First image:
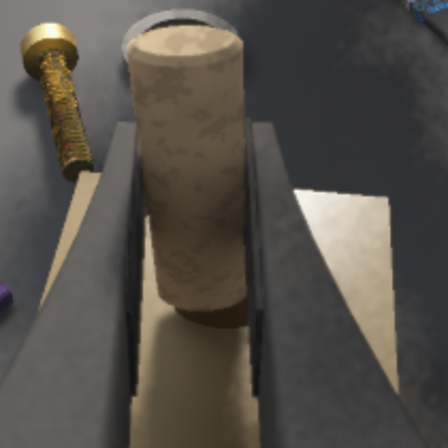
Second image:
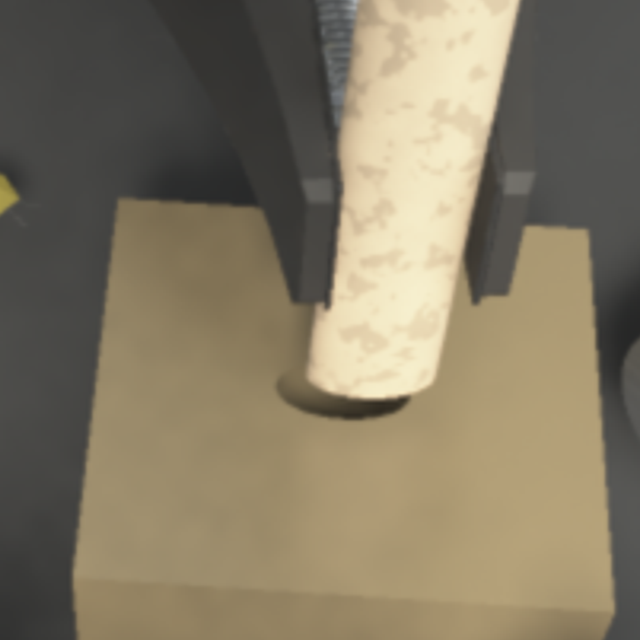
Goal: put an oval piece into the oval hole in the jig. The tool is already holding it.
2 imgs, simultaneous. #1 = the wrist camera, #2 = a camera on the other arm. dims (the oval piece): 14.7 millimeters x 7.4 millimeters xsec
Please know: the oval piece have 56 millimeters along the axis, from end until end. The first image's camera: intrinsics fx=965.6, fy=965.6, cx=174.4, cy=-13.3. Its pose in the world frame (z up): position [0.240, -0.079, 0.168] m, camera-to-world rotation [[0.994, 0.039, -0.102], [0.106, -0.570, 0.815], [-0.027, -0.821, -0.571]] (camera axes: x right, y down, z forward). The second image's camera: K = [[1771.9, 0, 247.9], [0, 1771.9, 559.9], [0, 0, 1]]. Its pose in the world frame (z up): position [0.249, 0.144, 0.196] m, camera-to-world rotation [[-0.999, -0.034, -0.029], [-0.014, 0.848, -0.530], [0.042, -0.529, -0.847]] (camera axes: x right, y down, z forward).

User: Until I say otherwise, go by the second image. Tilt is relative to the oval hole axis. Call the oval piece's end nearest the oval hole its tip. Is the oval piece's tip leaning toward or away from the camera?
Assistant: It's leaning toward the camera.

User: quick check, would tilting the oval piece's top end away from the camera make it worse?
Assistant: yes

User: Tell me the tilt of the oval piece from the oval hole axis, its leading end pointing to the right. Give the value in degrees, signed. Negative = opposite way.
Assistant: -1

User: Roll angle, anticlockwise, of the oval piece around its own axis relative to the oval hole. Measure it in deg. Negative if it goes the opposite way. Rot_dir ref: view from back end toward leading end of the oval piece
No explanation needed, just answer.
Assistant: 7

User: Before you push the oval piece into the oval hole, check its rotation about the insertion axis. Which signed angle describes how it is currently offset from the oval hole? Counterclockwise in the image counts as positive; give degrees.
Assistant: +7°

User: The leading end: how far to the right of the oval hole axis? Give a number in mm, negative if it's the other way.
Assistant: 2.8

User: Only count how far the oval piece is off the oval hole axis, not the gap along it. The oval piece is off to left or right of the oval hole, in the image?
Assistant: Right
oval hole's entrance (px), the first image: (219, 306)
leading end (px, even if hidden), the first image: (202, 293)
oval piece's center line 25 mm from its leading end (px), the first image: (195, 196)
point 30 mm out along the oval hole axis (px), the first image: (219, 176)
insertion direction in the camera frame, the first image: [0.03, 0.82, 0.57]
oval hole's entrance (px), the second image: (343, 390)
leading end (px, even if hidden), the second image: (370, 378)
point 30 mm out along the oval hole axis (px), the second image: (369, 206)
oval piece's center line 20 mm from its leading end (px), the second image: (393, 247)
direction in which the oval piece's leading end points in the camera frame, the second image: [-0.07, 0.60, 0.80]
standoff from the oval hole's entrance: 2.7 mm
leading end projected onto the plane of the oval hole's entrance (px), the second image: (367, 393)
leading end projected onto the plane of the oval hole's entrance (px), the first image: (203, 303)

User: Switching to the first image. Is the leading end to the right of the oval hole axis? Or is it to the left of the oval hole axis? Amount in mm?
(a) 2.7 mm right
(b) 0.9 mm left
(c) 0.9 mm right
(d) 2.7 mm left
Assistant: d

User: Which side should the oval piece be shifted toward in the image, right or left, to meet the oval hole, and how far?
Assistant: Right, 2.7 mm
